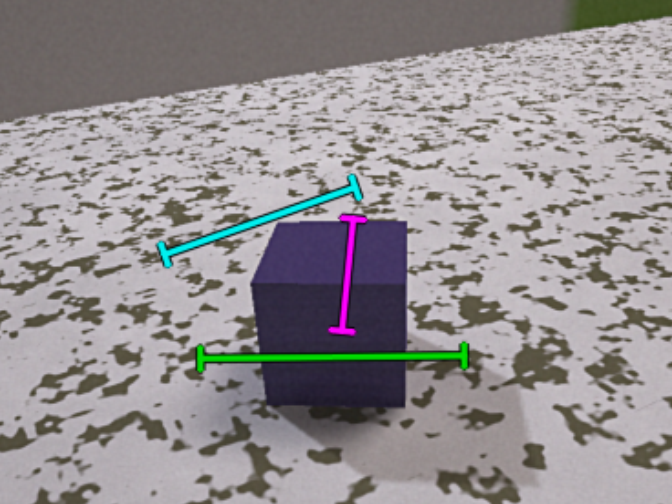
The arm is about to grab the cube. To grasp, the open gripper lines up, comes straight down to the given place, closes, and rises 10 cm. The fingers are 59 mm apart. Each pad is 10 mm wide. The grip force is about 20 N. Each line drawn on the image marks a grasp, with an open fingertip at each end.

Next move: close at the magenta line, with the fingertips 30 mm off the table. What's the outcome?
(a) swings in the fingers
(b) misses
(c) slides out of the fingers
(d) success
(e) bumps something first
d
